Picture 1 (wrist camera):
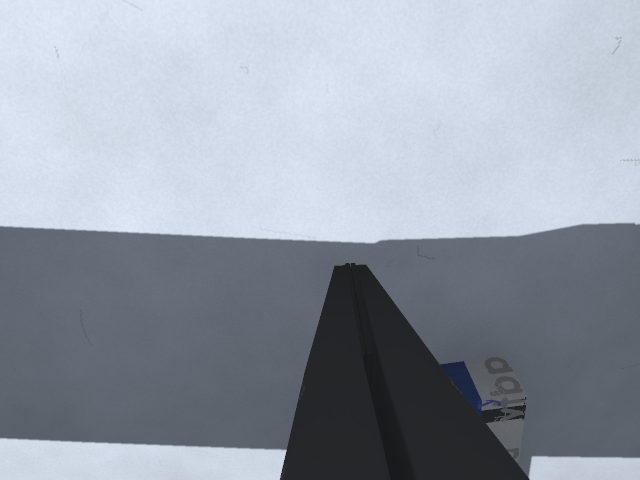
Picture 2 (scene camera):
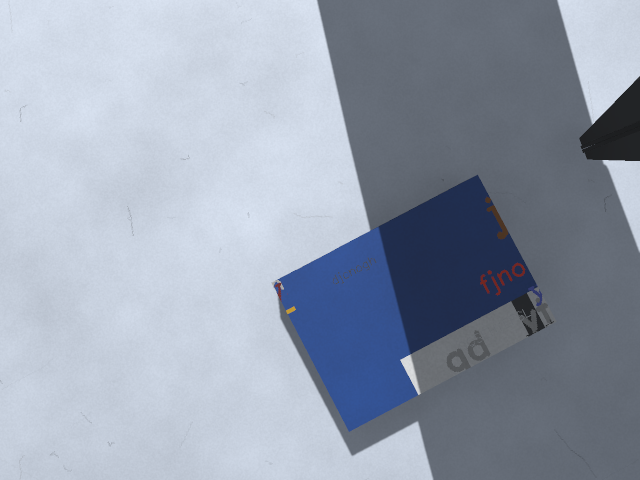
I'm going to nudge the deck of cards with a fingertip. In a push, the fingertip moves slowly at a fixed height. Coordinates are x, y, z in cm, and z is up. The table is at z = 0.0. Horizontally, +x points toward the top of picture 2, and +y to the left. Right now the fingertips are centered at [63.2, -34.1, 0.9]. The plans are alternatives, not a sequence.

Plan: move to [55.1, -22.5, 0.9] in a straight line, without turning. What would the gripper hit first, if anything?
The deck of cards

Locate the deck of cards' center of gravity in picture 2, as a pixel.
[409, 300]

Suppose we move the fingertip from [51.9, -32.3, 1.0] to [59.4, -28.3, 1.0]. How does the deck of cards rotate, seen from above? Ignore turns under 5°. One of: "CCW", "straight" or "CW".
CCW

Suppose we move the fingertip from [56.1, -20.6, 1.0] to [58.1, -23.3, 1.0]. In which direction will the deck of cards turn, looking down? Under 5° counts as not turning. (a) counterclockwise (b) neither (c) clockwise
c

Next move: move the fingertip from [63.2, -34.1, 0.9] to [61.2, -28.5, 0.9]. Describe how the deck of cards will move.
It slides, and turns counterclockwise by about 10° (seen from above).
